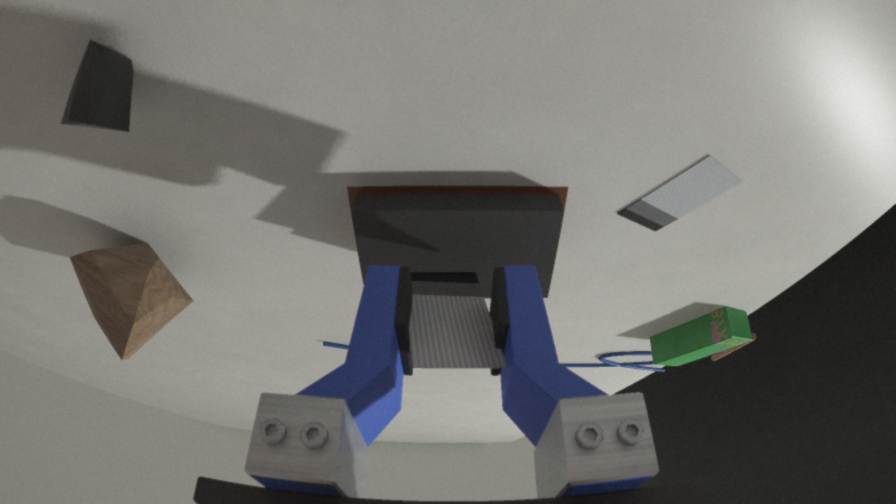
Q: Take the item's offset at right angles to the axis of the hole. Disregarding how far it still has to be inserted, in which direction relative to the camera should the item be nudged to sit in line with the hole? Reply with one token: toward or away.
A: away
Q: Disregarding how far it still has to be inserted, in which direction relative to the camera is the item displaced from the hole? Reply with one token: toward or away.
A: toward
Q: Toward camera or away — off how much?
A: 5.0 mm toward the camera.
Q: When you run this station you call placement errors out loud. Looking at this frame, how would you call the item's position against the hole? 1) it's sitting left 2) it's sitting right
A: 2
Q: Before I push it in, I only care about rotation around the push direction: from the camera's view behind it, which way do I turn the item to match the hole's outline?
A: Counterclockwise
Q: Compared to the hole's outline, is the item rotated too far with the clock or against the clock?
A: with
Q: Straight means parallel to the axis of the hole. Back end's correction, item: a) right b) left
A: b
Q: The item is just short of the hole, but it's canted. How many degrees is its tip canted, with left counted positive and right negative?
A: +8°
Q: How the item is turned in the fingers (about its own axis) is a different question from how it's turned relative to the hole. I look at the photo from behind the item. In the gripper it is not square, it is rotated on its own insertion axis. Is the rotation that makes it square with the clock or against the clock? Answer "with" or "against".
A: against
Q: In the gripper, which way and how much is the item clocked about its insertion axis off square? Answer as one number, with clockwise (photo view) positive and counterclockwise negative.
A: 9°
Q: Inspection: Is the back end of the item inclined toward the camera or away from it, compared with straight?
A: The back end is inclined 9° toward the camera.
